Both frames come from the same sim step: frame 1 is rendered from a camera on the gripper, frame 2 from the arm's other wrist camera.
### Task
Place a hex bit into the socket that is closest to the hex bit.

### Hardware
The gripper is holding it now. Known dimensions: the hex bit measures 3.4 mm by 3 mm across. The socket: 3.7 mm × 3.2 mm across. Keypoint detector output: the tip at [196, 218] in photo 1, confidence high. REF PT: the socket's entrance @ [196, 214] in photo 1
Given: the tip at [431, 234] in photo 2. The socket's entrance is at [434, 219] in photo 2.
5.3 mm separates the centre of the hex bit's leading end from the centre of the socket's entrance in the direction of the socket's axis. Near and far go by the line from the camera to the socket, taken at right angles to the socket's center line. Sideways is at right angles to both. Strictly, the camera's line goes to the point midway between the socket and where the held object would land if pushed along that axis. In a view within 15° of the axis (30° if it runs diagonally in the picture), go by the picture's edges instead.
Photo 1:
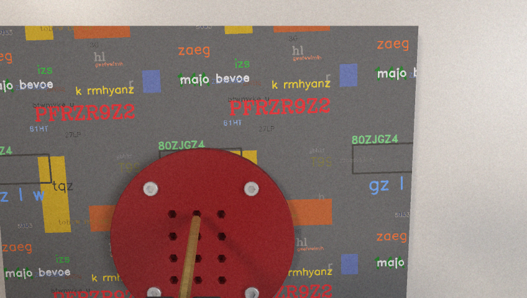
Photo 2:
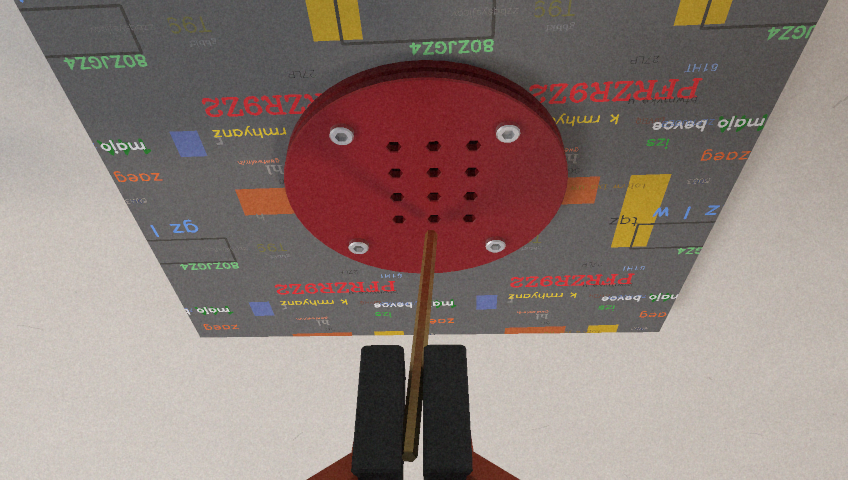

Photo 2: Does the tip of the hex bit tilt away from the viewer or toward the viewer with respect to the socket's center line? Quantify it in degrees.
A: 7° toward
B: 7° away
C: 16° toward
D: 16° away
D
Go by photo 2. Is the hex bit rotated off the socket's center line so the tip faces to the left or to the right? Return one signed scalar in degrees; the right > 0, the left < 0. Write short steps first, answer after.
Tip at [431, 234]
50 mm back along its center line: [417, 371]
If it were straight, that would be at [433, 407]
The difference has a component of 15.5 px to the left
At about 4.6 px/mm, that's 15.5 / 4.6 = 3.4 mm
Its tail end leans asin(3.4 / 50) = 4° that way, so its tip points to the right
Answer: +4
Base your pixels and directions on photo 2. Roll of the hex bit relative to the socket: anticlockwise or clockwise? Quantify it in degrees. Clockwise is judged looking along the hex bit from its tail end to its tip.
Unclear from this view: probably between 21° clockwise and 8° anticlockwise. A closer look or another angle would help.
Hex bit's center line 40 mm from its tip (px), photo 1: [184, 292]
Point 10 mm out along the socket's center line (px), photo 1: [192, 222]
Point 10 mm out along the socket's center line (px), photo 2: [434, 248]
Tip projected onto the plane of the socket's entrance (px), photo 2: [431, 219]
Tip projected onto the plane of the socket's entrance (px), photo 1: [198, 214]
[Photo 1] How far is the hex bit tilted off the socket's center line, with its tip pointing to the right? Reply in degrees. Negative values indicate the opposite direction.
-11
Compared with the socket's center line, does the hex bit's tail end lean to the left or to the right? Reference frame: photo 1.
Right
